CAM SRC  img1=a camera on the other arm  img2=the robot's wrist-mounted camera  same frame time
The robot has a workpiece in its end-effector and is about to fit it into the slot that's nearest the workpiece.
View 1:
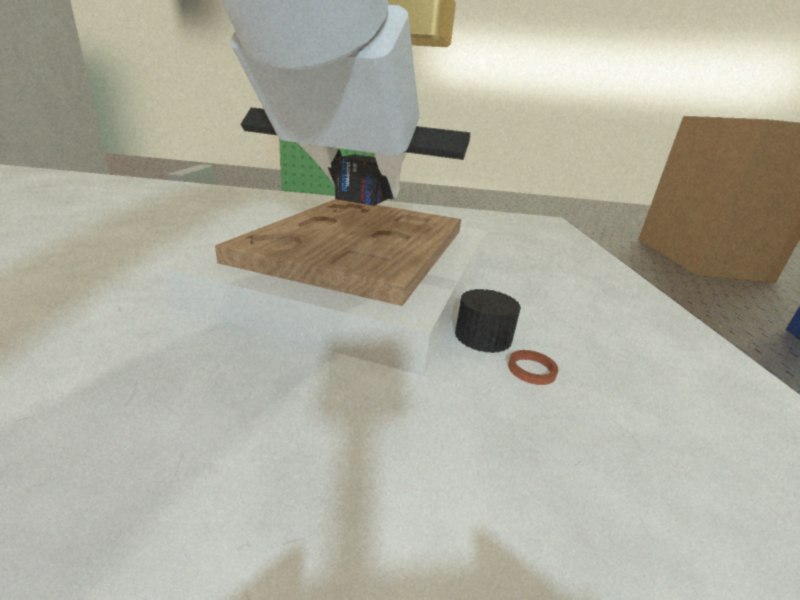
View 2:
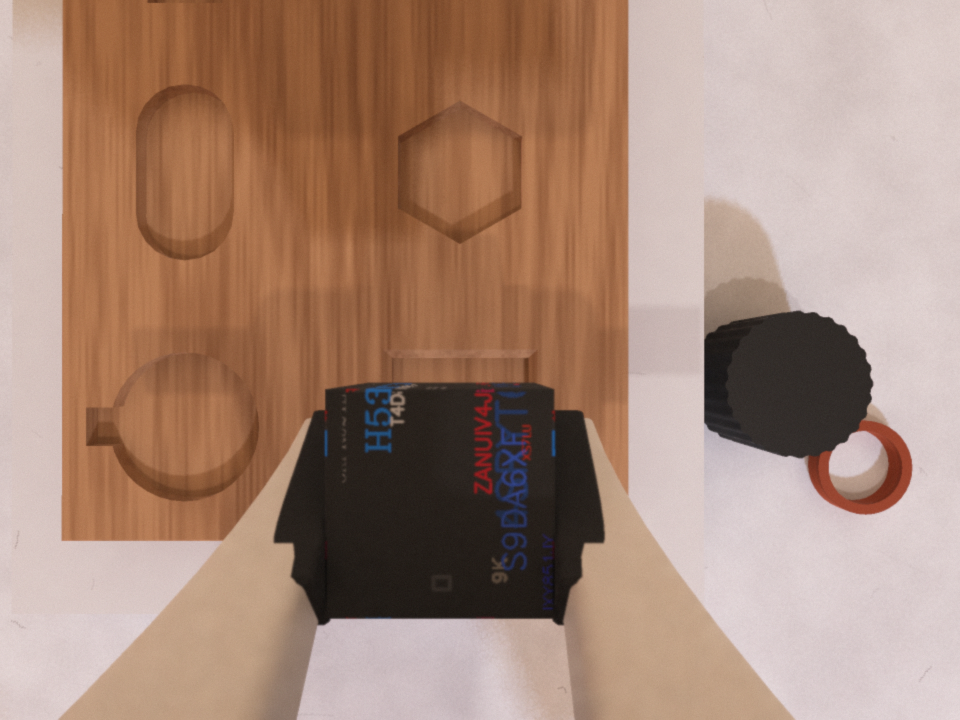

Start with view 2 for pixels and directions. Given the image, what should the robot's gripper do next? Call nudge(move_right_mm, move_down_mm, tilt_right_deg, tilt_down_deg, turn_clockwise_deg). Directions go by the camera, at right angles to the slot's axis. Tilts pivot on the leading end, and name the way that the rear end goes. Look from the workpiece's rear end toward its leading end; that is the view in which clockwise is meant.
nudge(-0.4, -1.3, 0, 0, 0)

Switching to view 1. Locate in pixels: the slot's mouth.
[360, 259]

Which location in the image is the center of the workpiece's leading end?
[363, 198]

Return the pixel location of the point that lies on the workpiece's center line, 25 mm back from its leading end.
[365, 158]

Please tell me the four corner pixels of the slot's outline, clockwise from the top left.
[327, 262], [348, 247], [391, 256], [374, 272]

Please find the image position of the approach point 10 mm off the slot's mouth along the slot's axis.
[361, 245]

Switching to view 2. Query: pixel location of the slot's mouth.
[459, 426]

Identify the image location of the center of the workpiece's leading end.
[451, 464]

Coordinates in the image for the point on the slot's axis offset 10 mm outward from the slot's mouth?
[458, 431]

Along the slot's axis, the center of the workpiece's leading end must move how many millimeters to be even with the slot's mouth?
42.6 mm

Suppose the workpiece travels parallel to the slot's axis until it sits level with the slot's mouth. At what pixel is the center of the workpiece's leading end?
[461, 432]

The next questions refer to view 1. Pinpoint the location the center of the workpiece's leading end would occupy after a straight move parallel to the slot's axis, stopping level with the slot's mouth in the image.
[360, 259]

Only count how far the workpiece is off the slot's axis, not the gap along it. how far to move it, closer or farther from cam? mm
farther, 1.4 mm
